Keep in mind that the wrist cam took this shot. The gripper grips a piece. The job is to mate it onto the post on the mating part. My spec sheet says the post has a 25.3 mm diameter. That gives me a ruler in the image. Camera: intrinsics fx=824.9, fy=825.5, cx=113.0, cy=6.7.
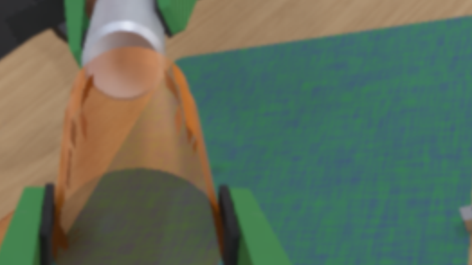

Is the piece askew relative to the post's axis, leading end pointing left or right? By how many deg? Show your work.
Leading end at (129, 101)
50 mm back along its center line: (136, 211)
If it were straight, that would be at (123, 190)
The difference has a component of 14.5 px right
At about 4.86 px/mm, that's 14.5 / 4.86 = 3.0 mm
Its rear end leans asin(3.0 / 50) = 3° that way, so its leading end points left
Answer: Left, 3°

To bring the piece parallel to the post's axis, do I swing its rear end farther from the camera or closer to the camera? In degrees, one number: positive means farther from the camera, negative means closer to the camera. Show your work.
Leading end at (129, 101)
50 mm back along its center line: (136, 211)
If it were straight, that would be at (123, 190)
The difference has a component of 20.4 px farther from the camera
At about 4.41 px/mm, that's 20.4 / 4.41 = 4.6 mm
Its rear end leans asin(4.6 / 50) = 5° that way, so its leading end points closer to the camera
Answer: -5

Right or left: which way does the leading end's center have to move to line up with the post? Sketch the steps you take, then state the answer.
Leading end at (129, 101), post at (123, 64)
Gap along the axis ≈ 30.4 mm
Pushed straight on, it lands at (132, 64)
Its miss has a component of 9.2 px right
Scale that way ≈ 3.34 px/mm
Offset = 9.2 / 3.34 = 2.8 mm
Answer: Left
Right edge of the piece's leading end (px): (189, 105)
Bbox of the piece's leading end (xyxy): [70, 46, 189, 153]
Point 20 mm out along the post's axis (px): (121, 87)
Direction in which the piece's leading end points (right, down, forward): [-0.01, -0.35, 0.94]
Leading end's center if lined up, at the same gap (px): (119, 100)
